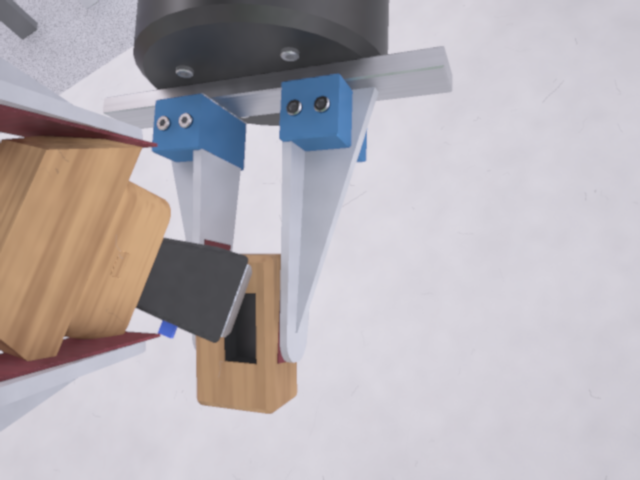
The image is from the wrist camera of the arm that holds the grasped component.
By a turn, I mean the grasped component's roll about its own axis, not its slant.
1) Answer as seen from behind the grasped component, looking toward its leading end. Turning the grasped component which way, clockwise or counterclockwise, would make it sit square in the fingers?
Counterclockwise
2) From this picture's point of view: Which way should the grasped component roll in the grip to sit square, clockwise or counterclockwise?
Counterclockwise
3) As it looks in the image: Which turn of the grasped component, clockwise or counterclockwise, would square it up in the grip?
Counterclockwise
